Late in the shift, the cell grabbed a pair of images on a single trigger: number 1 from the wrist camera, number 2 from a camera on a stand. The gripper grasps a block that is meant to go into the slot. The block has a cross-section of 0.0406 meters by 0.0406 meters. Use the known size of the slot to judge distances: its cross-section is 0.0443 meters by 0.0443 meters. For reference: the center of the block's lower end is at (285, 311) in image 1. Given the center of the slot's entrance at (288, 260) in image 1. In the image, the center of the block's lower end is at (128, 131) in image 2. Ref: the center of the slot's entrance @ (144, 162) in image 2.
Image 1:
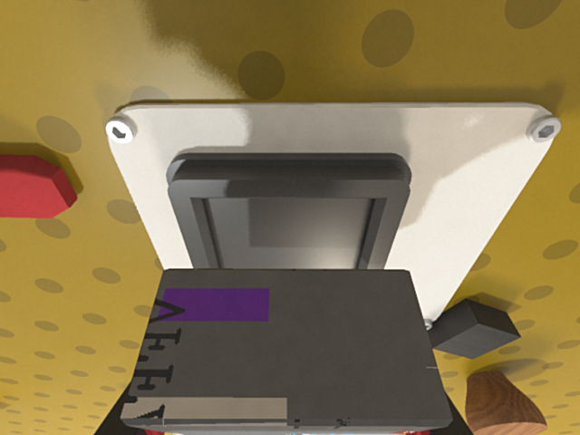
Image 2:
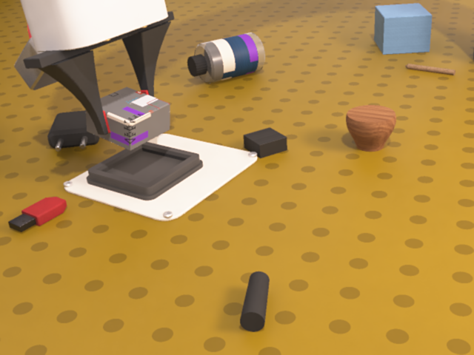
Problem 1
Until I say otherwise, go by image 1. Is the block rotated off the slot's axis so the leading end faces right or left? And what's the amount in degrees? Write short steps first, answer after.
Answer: Leading end at (285, 311)
20 mm back along its center line: (285, 423)
If it were straight, that would be at (284, 420)
The difference has a component of 0.9 px right
At about 5.79 px/mm, that's 0.9 / 5.79 = 0.2 mm
Its tail end leans asin(0.2 / 20) = 1° that way, so its leading end points left
Final answer: Left, 1 degree
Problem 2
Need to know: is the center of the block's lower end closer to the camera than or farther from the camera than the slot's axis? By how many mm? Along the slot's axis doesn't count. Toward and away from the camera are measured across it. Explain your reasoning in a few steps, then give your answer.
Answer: Image 1: leading end at (285, 311), slot at (288, 260)
Image 2: leading end at (128, 131), slot at (144, 162)
Let g be the gap along the axis, d the offset away from image 1's camera, and s the offset to the right in image 1
s ≈ -0.5 mm
In image 1 it looks 11.1 mm out along the axis: 0.78 g + 0.63 d = 11.1
In image 2 it looks 23.3 mm out along the axis: 0.91 g - 0.3 d + 0.29 s = 23.3
Solving: g = 22.4 mm, d = -10.1 mm
Final answer: Closer, 10.1 mm
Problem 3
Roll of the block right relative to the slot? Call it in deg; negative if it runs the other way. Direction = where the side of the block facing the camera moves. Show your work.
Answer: Across its leading end, its midline runs from (196, 311) to (375, 312)
Matched to the slot, that would run from (196, 311) to (375, 311)
So it's rolled about 1° right
Final answer: 1
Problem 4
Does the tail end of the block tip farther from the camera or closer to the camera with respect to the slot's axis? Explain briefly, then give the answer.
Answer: If it were straight, the block would be seen about 60° from end-on
It's seen about 70° from end-on
Its tail end leans 70 - 60 = 10° farther from the camera, so its leading end points closer to the camera
Final answer: Farther
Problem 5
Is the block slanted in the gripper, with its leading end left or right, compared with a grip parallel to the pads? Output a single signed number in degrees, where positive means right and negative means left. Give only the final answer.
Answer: -1
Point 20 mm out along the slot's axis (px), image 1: (288, 323)
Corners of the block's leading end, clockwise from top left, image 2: (88, 132), (127, 113), (168, 130), (130, 150)
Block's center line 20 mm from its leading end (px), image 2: (128, 105)
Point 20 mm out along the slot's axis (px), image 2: (140, 136)
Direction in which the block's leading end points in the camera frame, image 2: [-0.07, 0.85, 0.53]
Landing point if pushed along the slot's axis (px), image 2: (133, 160)
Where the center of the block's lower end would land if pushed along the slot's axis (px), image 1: (286, 236)
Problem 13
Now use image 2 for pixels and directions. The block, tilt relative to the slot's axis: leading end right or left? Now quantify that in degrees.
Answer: Left, 7 degrees
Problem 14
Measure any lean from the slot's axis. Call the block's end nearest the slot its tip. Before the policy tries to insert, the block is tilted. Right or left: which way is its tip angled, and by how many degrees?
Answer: Left, 7 degrees
